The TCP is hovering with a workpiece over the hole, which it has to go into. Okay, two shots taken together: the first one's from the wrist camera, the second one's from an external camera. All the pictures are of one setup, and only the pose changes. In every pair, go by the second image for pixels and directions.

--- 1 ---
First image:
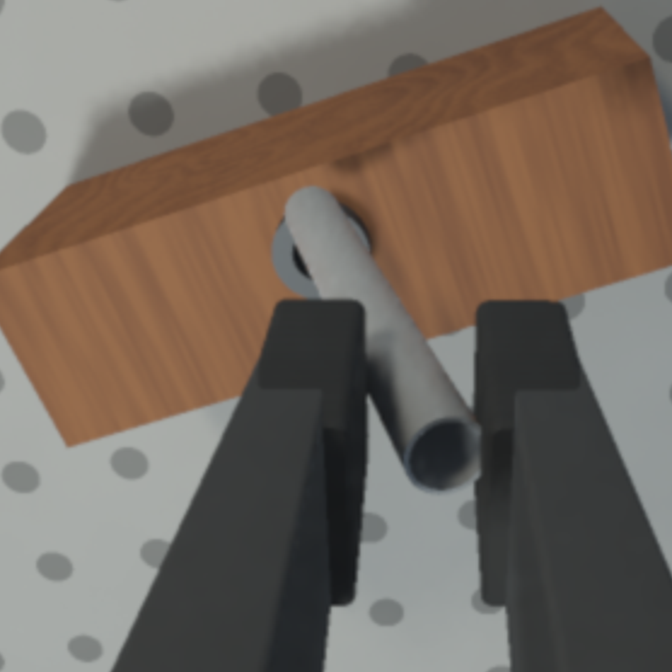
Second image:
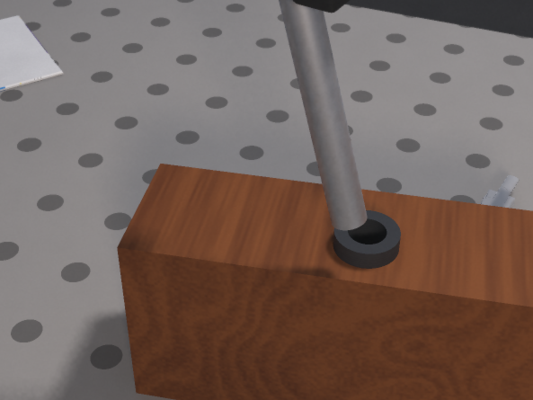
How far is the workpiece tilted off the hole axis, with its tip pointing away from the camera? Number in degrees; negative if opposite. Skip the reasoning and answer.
-5
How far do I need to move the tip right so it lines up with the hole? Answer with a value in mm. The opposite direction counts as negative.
4.5
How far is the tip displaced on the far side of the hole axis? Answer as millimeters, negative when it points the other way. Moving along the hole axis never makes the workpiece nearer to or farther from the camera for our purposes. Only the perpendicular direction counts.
-10.3
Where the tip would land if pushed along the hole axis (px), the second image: (346, 257)

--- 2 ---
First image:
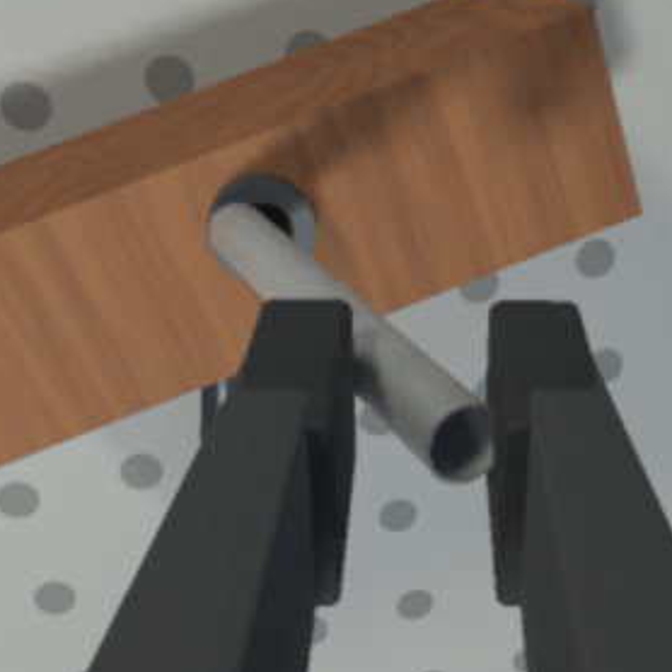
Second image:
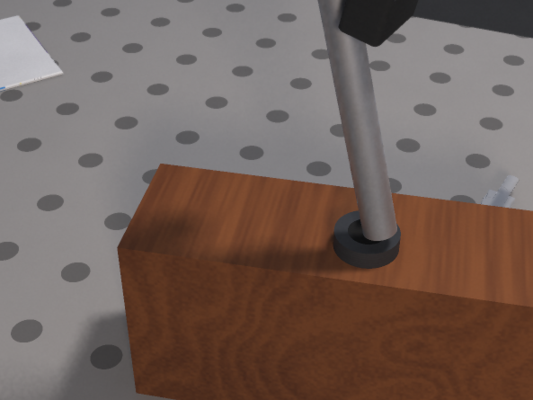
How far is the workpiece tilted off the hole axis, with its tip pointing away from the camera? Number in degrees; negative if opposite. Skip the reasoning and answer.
-5
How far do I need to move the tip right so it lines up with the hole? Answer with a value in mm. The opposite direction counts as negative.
-3.1
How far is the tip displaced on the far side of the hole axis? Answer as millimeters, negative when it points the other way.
-3.0
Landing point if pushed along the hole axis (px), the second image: (379, 240)

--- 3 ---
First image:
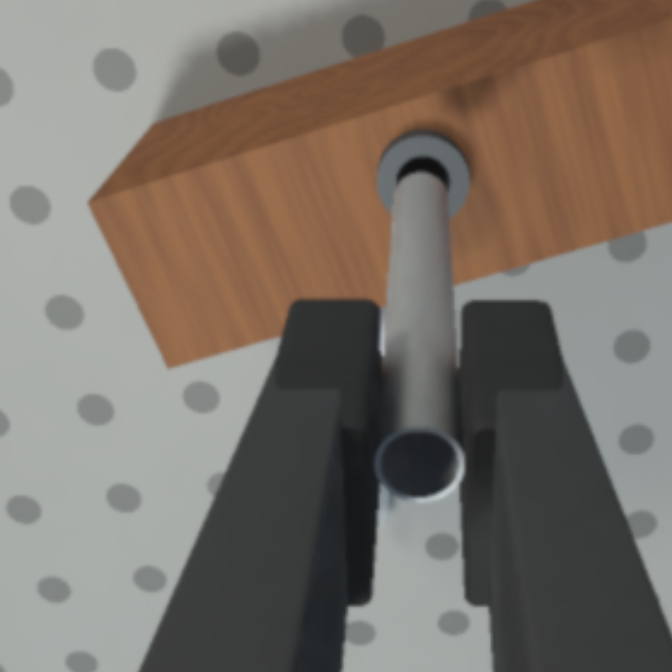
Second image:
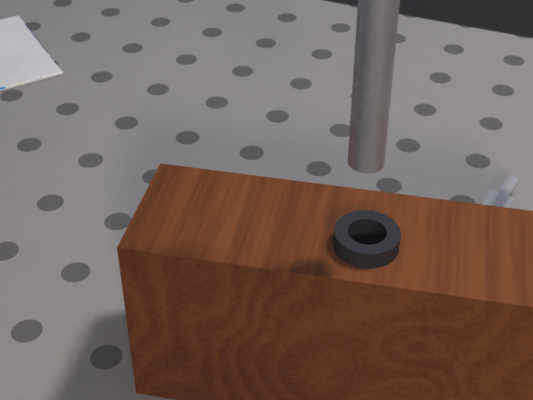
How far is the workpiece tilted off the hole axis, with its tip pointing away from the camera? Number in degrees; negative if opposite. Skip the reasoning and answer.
0
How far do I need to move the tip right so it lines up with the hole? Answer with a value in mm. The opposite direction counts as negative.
1.6
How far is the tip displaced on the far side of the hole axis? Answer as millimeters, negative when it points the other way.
-5.0
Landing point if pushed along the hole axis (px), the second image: (359, 244)

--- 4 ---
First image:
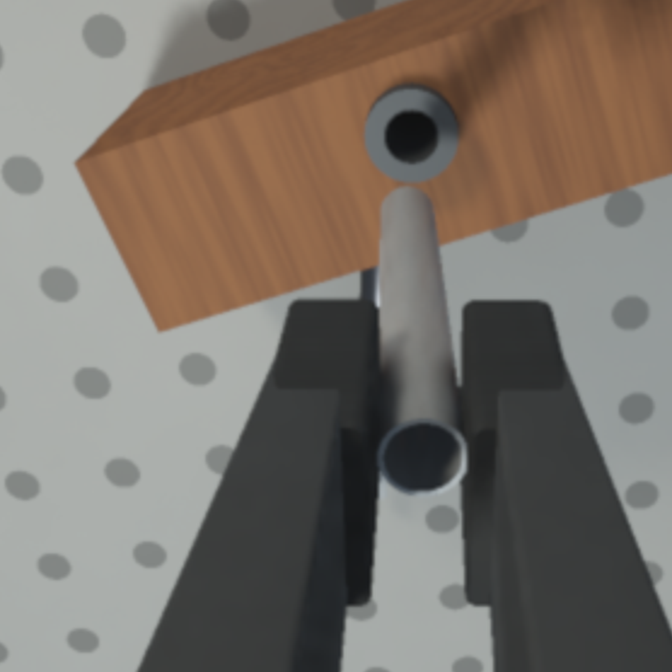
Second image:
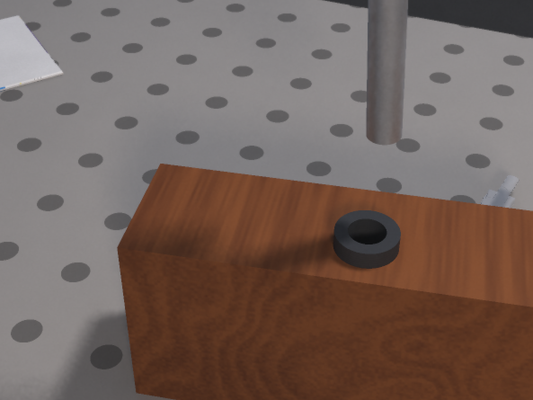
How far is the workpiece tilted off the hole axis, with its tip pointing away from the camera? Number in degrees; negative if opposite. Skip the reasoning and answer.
1
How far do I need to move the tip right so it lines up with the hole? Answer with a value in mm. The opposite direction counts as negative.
-2.0
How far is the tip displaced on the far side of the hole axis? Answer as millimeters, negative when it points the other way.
4.2
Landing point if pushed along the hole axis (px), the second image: (376, 221)

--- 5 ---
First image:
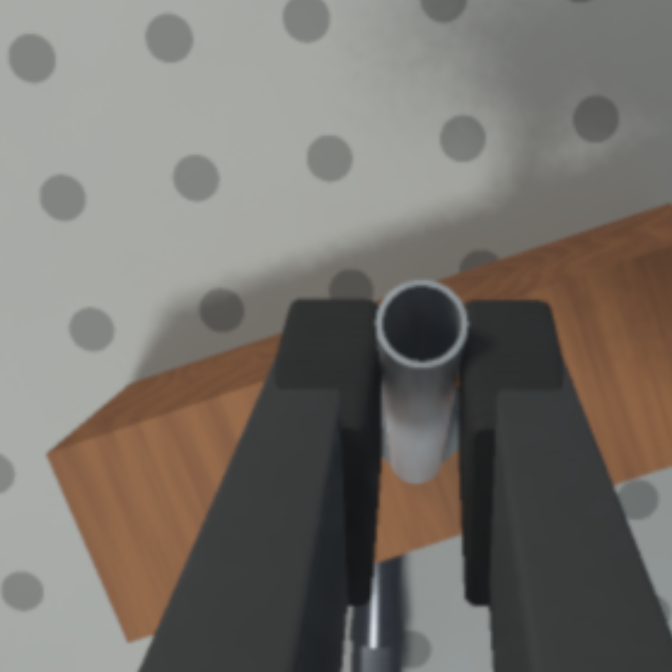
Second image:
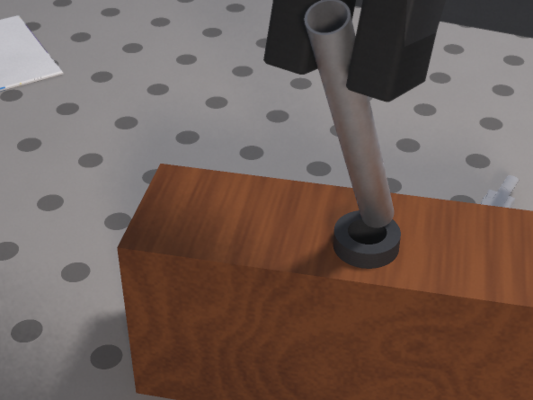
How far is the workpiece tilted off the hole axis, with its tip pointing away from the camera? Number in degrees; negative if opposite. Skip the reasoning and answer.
24
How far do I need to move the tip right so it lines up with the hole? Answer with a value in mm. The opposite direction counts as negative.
-2.1
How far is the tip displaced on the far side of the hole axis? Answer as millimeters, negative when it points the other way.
5.2
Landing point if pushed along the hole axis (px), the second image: (376, 218)
